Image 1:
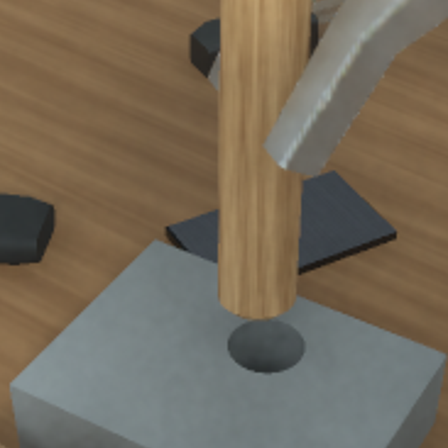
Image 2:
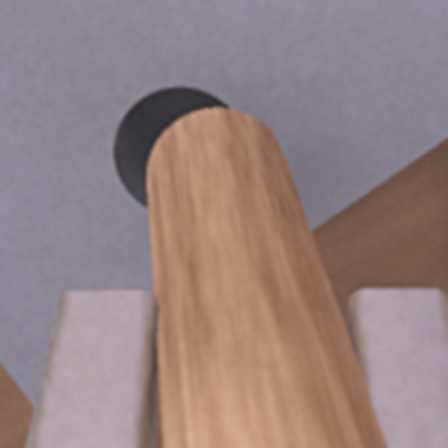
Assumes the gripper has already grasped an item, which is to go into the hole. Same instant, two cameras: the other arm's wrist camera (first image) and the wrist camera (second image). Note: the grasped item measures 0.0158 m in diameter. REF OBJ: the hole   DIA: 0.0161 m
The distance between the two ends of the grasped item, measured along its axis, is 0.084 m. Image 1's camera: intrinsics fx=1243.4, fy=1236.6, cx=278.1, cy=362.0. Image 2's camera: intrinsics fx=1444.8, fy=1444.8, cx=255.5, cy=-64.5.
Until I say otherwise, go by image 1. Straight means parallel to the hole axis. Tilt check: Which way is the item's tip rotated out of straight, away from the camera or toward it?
The tip is rotated 7.0° toward the camera.
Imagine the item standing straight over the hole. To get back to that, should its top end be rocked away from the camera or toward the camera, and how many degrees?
Toward the camera, 7.0 degrees.
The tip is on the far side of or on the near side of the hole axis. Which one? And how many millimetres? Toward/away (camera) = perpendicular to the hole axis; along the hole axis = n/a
4 mm to the far side
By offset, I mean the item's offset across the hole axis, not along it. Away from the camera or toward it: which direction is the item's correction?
Toward the camera.
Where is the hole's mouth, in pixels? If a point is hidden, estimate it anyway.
(266, 345)
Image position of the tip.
(256, 303)
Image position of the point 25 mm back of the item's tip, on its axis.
(260, 197)
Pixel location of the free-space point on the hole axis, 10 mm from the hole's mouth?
(267, 310)
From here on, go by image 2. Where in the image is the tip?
(216, 169)
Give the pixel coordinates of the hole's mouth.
(180, 152)
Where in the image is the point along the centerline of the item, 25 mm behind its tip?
(233, 255)
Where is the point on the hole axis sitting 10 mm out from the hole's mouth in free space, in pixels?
(174, 176)
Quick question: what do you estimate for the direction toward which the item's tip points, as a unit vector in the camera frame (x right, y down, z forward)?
[-0.09, -0.18, 0.98]
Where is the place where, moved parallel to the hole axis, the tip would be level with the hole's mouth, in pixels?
(218, 150)
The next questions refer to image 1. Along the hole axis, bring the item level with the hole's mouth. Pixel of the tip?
(255, 331)
